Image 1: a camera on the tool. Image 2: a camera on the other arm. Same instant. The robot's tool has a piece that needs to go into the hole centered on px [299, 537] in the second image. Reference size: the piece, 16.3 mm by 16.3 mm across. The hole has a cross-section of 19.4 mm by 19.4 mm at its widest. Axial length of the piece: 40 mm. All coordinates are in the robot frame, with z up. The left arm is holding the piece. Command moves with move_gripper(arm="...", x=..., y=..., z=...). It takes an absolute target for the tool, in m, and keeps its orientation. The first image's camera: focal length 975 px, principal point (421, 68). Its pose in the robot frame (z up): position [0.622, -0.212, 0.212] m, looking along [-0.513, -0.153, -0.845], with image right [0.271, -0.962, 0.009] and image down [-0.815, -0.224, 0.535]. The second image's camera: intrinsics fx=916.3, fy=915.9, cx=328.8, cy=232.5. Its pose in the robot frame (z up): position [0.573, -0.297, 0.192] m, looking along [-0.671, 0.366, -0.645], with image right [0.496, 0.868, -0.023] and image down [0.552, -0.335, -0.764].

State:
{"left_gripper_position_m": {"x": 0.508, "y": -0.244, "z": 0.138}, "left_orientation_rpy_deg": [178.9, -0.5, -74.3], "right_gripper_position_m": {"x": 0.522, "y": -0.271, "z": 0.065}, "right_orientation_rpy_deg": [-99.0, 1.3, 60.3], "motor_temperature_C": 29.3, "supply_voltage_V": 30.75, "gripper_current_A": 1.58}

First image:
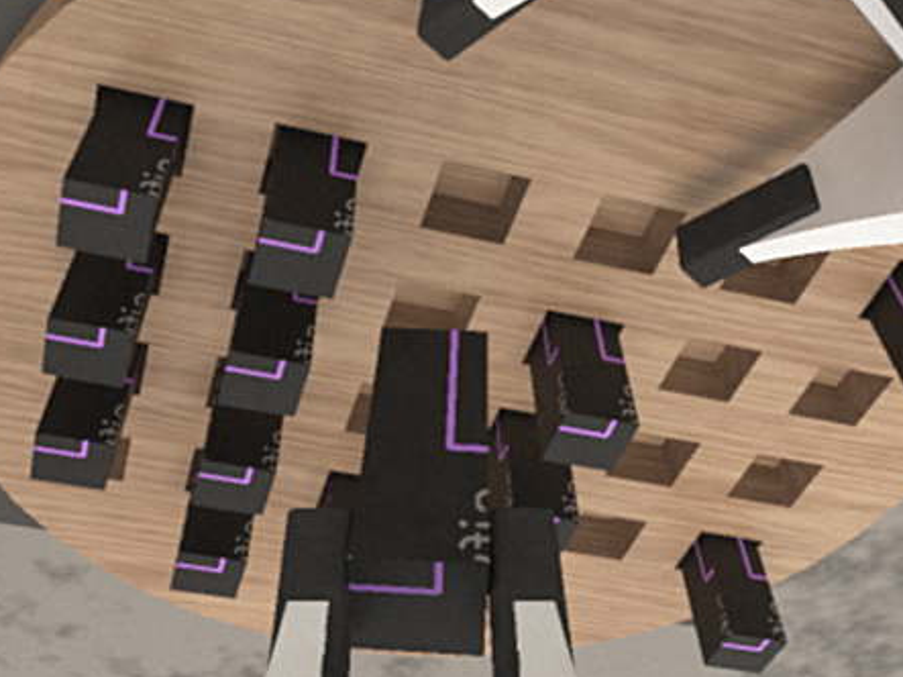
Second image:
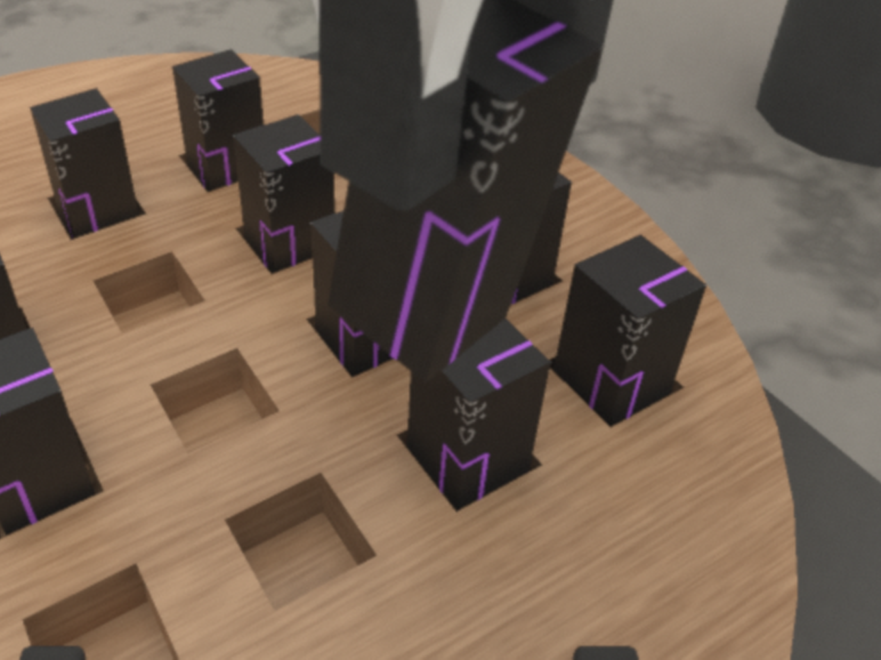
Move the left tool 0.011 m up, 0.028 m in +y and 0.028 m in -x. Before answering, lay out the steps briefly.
Now at {"x": 0.508, "y": -0.244, "z": 0.138}
Move by {"x": -0.028, "y": 0.028, "z": 0.011}
x: 0.508 - 0.028 = 0.480
y: -0.244 + 0.028 = -0.216
z: 0.138 + 0.011 = 0.149
Final answer: move_gripper(arm="left", x=0.480, y=-0.216, z=0.149)
